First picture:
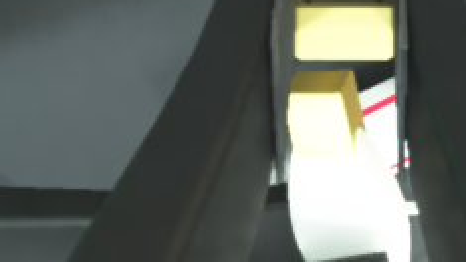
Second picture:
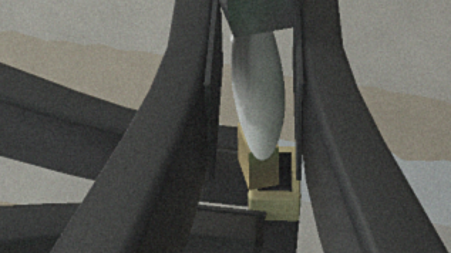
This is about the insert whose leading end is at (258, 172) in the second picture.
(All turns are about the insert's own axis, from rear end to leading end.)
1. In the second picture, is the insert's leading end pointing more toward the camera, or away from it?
away
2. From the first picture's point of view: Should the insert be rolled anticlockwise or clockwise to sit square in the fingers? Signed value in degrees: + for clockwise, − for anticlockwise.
-16
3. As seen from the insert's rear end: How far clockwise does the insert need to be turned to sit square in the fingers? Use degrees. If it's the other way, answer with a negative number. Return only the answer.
16
